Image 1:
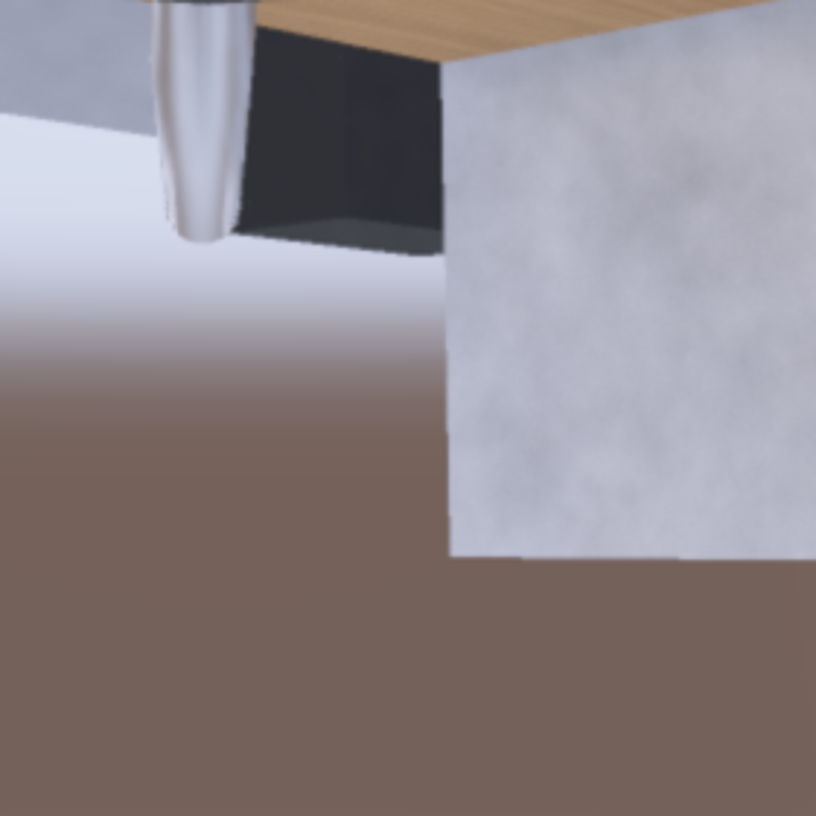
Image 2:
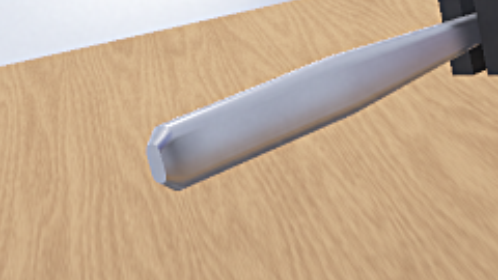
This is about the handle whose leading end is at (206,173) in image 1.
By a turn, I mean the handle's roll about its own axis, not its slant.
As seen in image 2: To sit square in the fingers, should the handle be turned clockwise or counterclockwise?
Clockwise
